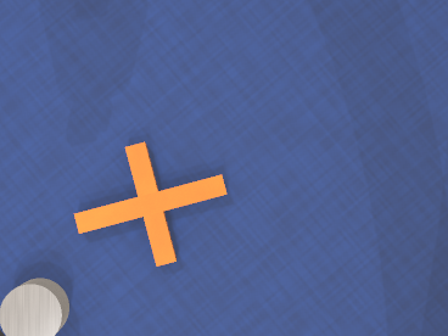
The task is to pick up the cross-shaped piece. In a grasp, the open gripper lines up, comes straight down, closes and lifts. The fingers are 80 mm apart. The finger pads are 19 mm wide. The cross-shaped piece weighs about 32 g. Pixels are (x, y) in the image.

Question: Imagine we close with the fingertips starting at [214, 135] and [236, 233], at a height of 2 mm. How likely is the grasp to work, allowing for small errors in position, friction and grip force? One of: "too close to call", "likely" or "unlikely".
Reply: likely
